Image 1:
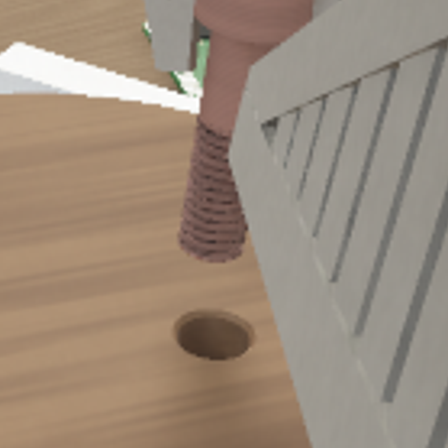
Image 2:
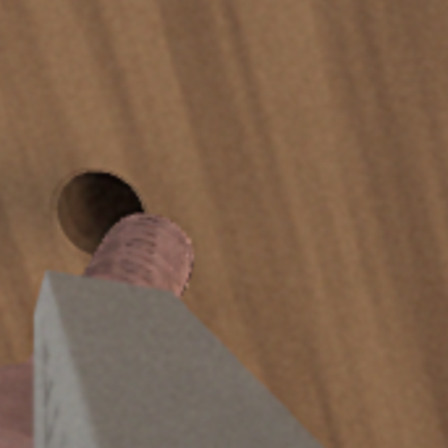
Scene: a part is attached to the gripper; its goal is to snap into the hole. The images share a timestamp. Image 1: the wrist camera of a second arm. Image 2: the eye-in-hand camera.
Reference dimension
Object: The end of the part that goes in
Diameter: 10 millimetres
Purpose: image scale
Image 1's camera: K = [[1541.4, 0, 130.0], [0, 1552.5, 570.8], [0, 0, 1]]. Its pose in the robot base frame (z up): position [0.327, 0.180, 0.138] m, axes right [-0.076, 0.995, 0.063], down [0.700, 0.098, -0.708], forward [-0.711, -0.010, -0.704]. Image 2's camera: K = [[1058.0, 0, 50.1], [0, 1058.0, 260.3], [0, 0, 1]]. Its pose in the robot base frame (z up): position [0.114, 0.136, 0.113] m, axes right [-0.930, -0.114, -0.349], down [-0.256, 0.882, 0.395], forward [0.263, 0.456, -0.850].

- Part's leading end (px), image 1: x=210, y=245
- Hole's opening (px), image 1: x=214, y=334
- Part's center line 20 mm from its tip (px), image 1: x=233, y=117
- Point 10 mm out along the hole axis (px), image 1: x=221, y=276
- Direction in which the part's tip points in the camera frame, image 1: [-0.12, 0.73, 0.68]
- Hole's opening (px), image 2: x=98, y=217
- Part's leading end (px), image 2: x=150, y=253
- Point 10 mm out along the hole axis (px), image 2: x=69, y=250
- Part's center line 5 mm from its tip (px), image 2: x=138, y=275
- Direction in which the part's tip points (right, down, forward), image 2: [0.32, -0.45, 0.83]
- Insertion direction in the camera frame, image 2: [0.35, -0.39, 0.85]
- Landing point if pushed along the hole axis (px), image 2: x=171, y=221
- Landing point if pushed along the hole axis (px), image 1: x=204, y=298
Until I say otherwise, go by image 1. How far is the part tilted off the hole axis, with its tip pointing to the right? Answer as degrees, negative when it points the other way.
-3
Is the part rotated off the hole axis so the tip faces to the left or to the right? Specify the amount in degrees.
Left, 3 degrees
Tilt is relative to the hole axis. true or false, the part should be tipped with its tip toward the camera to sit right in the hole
false
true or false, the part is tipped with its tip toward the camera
true
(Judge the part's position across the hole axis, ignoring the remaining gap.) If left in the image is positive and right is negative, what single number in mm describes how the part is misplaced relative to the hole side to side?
+2 mm
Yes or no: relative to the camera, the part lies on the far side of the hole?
Yes
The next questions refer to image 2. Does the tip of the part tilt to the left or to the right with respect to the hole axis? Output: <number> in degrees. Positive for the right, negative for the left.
-2
